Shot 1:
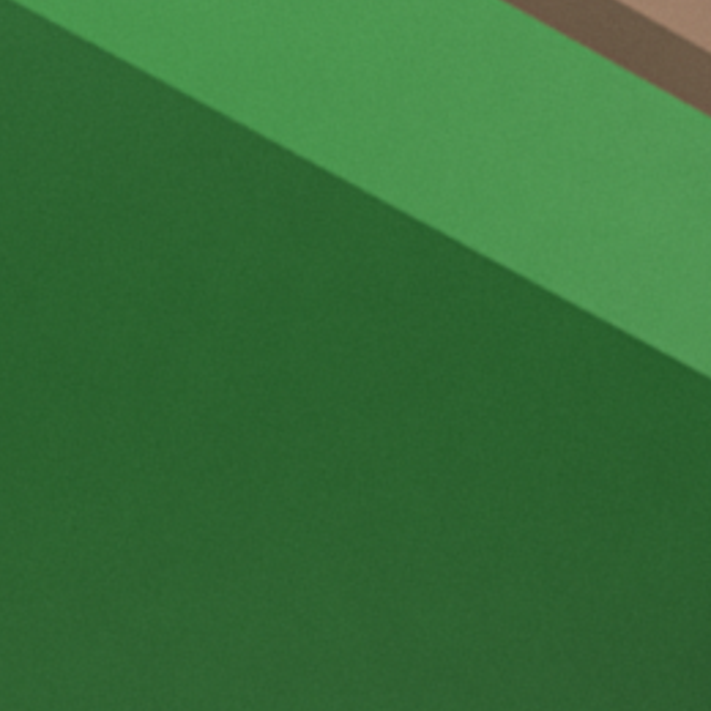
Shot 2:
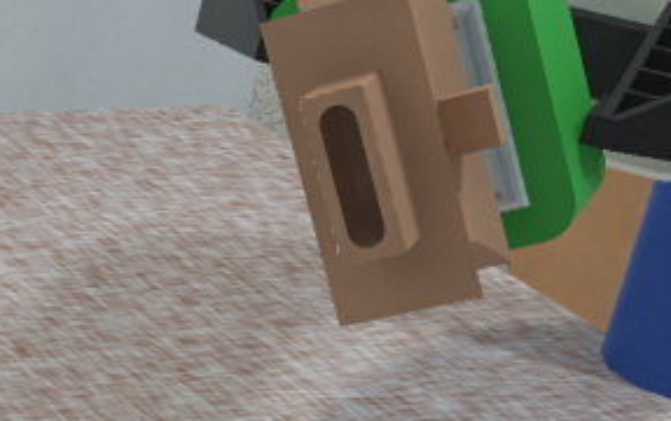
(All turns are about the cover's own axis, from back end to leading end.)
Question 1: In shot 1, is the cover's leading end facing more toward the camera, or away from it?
away
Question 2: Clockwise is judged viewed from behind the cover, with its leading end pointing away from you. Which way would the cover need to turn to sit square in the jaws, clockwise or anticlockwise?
anticlockwise
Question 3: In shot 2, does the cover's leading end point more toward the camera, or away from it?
toward
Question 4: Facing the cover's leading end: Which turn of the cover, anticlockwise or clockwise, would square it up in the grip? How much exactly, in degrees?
clockwise, 29.3°
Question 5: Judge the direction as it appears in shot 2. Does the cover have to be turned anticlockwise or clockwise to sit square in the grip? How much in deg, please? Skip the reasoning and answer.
clockwise, 29.3°
